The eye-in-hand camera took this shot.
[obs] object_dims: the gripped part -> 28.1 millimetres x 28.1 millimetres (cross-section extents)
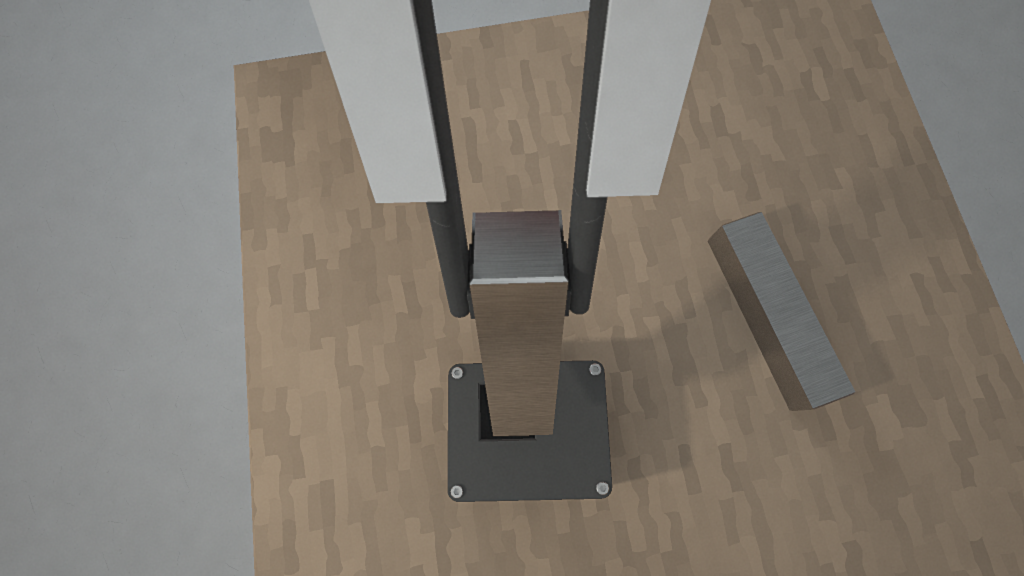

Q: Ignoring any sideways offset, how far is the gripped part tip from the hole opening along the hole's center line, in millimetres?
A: Can't tell exactly from nearly end-on: probably 28 to 59 mm. A look from the side would settle it.

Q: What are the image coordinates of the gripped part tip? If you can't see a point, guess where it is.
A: (522, 408)

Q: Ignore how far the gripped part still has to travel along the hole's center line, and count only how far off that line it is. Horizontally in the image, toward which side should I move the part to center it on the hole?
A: The left.

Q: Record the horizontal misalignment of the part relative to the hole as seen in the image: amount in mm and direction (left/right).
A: 8.4 mm right

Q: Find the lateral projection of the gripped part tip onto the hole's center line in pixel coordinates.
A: (505, 408)

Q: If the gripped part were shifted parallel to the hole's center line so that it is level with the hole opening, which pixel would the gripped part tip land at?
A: (522, 411)

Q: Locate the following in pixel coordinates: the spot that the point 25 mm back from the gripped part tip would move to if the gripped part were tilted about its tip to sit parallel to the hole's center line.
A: (522, 405)

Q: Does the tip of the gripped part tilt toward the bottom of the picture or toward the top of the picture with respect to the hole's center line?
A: Down

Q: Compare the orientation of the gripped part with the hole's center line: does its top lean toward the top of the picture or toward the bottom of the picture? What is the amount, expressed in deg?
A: 21° up

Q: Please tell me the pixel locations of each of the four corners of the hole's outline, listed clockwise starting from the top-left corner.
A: (479, 384), (533, 383), (535, 438), (480, 439)

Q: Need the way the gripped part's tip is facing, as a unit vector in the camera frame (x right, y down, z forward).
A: [0.02, 0.58, 0.82]

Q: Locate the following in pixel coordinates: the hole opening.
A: (507, 411)

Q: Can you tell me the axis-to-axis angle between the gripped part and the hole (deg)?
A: 21

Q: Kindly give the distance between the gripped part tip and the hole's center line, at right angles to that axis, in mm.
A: 8.4
